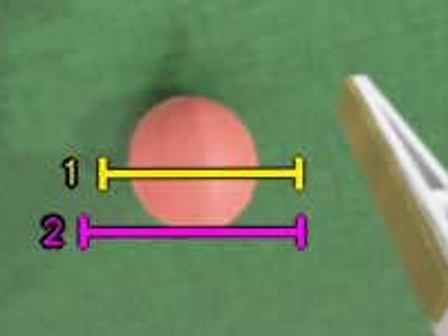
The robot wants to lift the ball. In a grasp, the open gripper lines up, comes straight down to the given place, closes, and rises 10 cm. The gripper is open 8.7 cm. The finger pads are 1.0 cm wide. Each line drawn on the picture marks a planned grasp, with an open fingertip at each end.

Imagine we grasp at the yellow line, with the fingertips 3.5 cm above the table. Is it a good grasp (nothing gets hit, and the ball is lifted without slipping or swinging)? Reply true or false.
true
